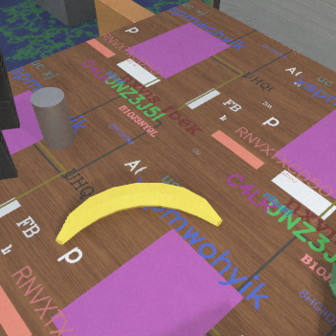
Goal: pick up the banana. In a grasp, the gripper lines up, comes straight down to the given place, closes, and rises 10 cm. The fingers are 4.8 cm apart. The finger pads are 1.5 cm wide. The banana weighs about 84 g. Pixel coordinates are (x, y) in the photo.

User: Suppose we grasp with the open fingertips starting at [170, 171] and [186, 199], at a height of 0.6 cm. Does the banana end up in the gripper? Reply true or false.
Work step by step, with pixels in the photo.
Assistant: Way in: a finger hits the banana at [181, 191].
Answer: false
